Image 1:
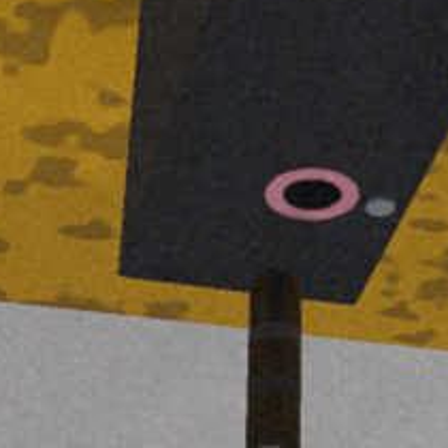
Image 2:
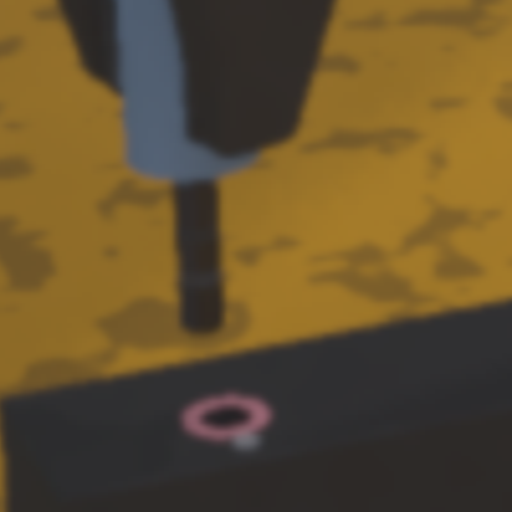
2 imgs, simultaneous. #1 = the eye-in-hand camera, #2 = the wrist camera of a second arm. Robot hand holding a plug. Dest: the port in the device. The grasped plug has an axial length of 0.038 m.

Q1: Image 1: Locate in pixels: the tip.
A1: (275, 277)
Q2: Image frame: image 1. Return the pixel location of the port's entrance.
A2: (312, 194)
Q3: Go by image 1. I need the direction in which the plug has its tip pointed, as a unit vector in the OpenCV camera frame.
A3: [-0.01, -0.73, 0.69]
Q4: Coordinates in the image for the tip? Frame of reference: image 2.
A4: (202, 329)
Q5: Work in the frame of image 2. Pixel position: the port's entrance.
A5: (226, 417)
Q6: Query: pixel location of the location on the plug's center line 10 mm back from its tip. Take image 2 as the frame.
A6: (196, 204)
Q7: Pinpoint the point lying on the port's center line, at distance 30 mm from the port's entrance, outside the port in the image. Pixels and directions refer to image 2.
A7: (206, 39)
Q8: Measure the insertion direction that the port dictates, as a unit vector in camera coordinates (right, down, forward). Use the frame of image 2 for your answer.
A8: [0.03, 0.98, 0.21]
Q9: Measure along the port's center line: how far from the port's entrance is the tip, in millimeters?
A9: 6.3 mm
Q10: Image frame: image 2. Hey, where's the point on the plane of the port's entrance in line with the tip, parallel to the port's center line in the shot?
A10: (207, 407)
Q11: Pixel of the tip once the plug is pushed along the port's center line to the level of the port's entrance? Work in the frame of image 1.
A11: (277, 195)
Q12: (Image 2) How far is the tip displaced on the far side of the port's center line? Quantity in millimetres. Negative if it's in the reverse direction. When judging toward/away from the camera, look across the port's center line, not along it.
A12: +2.0
